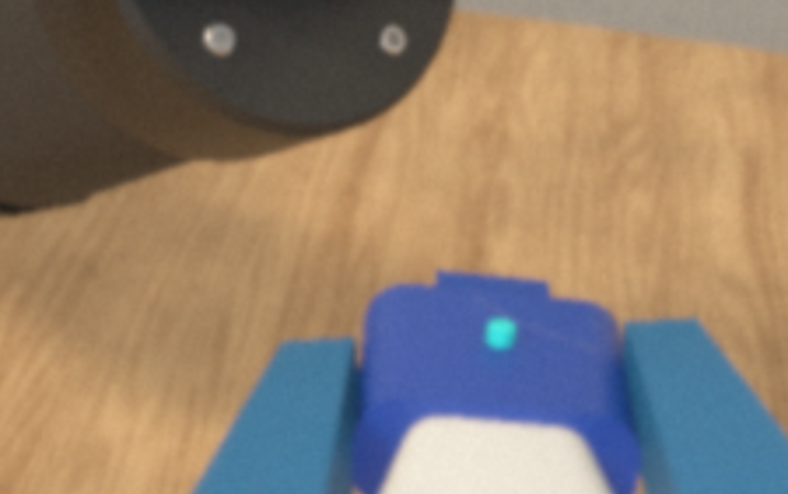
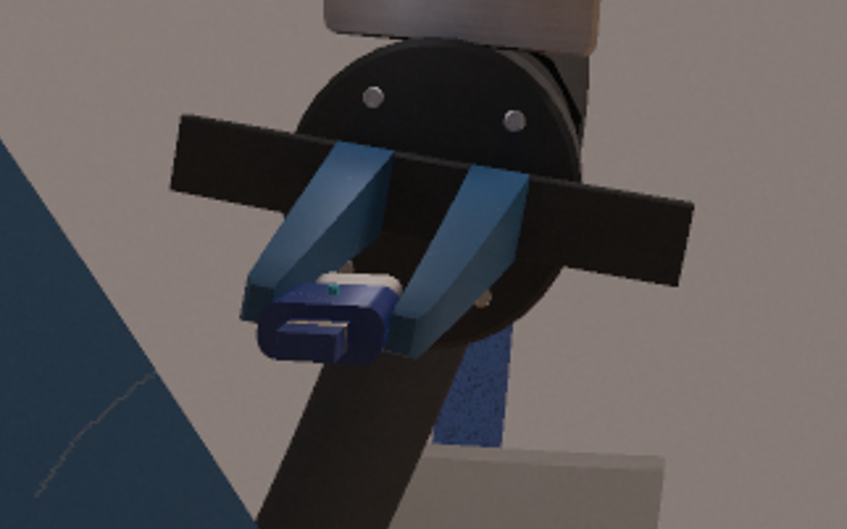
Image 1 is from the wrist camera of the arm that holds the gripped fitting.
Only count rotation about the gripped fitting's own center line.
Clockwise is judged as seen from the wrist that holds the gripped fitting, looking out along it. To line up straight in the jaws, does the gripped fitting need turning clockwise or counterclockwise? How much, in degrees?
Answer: counterclockwise, 9.1°

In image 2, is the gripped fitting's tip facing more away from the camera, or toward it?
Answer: toward

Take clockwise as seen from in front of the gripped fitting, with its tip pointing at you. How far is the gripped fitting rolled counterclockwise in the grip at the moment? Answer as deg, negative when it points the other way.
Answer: +9.1
